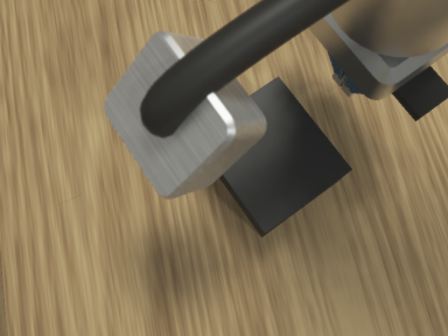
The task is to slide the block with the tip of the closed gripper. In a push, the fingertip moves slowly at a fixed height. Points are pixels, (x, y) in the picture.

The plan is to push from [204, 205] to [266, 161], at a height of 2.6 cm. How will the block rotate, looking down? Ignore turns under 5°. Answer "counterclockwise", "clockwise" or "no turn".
no turn
